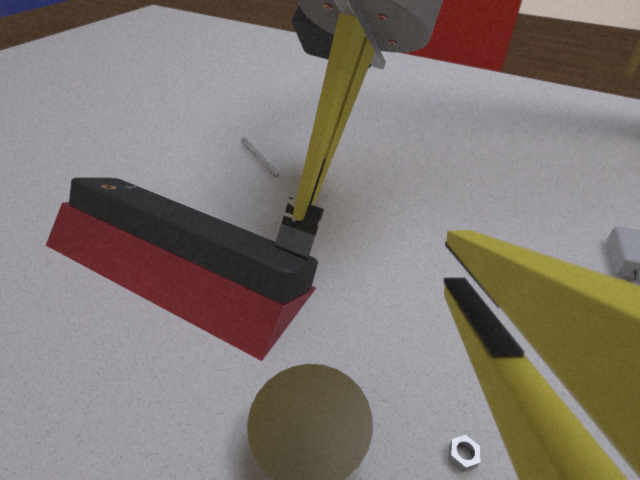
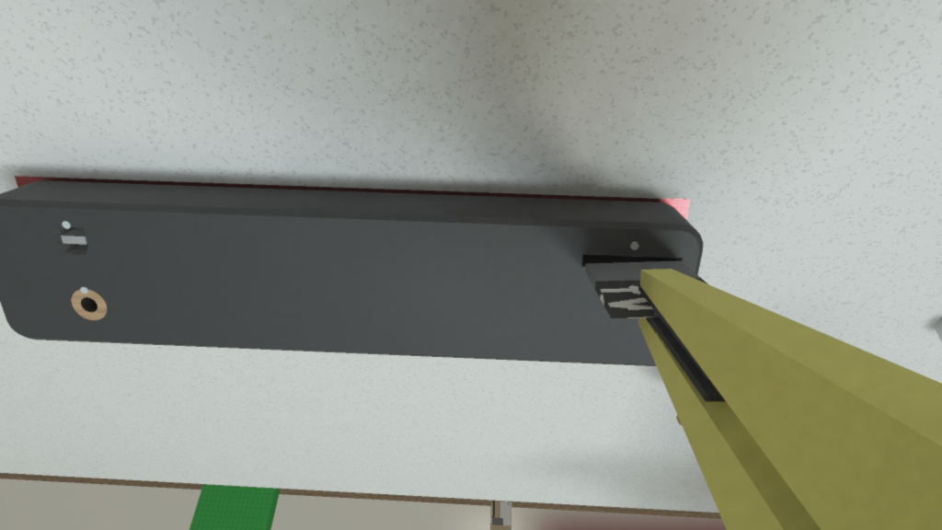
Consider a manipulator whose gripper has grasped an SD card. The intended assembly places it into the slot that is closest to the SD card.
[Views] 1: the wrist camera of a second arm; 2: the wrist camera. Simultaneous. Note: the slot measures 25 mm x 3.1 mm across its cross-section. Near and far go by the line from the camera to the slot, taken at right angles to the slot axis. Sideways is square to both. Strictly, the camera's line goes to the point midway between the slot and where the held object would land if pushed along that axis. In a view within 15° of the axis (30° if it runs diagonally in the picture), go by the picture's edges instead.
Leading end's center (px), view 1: (291, 250)
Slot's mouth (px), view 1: (291, 252)
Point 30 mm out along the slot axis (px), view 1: (302, 208)
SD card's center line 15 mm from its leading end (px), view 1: (298, 228)
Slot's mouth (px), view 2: (631, 262)
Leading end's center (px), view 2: (632, 266)
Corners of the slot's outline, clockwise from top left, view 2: (583, 254), (682, 258), (680, 269), (582, 266)
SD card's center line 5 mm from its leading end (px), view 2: (637, 271)
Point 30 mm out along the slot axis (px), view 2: (664, 318)
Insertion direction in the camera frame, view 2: [0.04, -0.39, 0.92]
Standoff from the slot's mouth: 1.6 mm
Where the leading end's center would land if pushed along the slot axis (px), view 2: (631, 263)
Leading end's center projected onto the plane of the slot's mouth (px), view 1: (290, 252)
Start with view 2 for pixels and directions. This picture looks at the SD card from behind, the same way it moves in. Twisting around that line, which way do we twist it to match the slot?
Clockwise.
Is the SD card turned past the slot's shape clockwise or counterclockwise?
counterclockwise
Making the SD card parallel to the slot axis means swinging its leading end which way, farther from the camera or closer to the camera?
Closer
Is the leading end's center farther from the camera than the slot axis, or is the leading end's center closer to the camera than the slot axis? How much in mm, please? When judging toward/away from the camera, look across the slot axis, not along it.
0.2 mm farther
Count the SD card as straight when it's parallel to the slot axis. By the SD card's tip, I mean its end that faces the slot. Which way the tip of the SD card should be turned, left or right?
It should be turned to the right.
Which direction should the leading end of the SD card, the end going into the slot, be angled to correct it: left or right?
right
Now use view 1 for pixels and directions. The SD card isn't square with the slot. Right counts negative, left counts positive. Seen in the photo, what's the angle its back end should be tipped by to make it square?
3.0°
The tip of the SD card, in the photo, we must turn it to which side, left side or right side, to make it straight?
right
